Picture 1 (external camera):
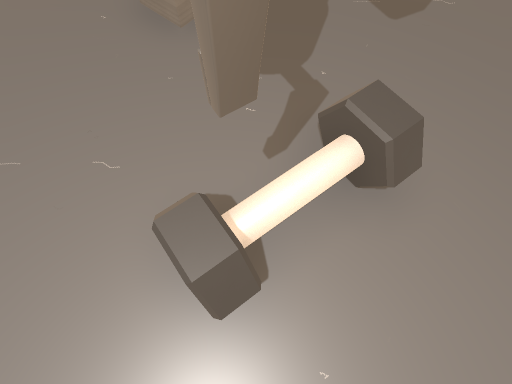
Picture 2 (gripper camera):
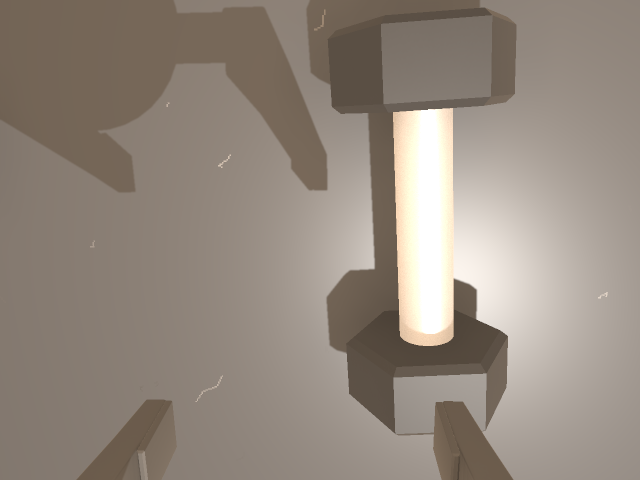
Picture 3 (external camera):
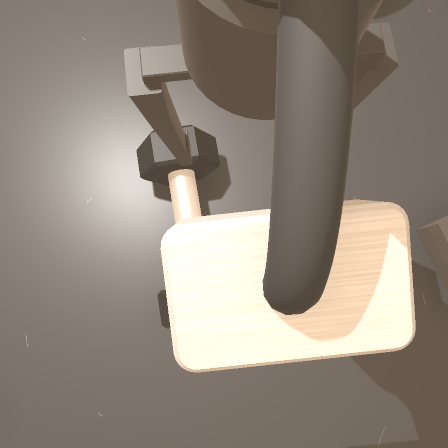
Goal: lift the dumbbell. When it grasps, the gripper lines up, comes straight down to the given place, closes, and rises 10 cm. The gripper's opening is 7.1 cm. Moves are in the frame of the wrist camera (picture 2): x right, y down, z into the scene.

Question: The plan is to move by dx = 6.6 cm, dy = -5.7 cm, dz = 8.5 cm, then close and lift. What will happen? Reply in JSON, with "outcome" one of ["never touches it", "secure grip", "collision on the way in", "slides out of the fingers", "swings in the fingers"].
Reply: {"outcome": "secure grip"}

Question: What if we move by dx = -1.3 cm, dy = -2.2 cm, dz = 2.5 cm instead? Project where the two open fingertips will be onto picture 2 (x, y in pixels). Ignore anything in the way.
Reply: [157, 328] and [376, 328]

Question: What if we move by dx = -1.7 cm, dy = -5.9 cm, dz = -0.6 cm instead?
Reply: [105, 209] and [374, 207]

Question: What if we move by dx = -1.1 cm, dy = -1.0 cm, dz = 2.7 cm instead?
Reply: [165, 364] and [382, 364]

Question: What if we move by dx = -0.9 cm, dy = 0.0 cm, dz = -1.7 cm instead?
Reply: [118, 448] and [411, 450]
